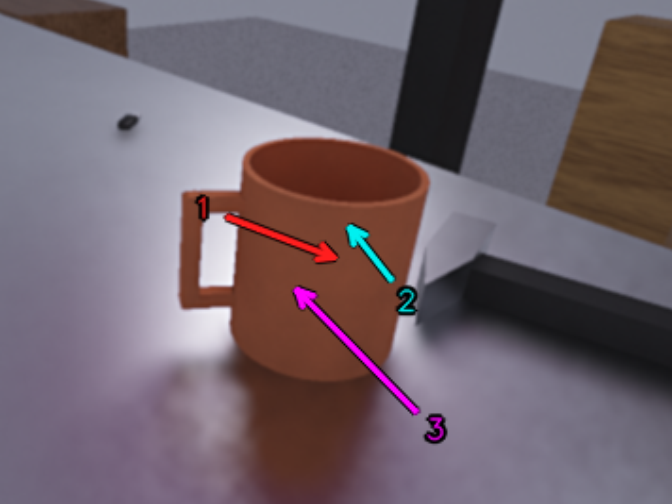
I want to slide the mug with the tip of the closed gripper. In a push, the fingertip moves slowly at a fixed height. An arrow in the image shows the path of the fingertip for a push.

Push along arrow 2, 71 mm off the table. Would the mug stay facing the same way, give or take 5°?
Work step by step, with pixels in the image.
The push goes from [391, 279] to [350, 227].
In the image, it goes mostly up.
The center of mass is at [308, 266]. Projected to the push's height, it's at [316, 208].
The push's line passes right of the center of mass.
Pushing up, right of the center of mass, turns it counterclockwise.
Answer: No
